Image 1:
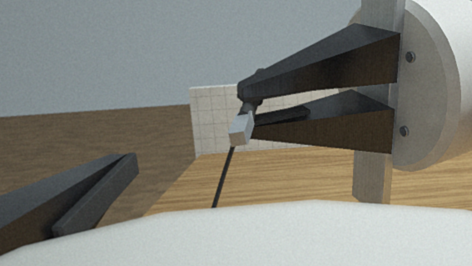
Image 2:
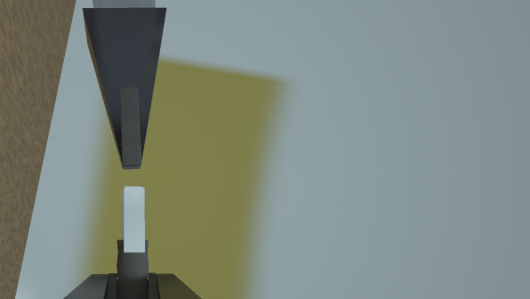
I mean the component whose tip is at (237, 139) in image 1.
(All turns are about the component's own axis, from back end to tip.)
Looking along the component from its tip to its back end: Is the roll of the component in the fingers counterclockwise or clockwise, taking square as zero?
Counterclockwise
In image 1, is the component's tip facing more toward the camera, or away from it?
Toward
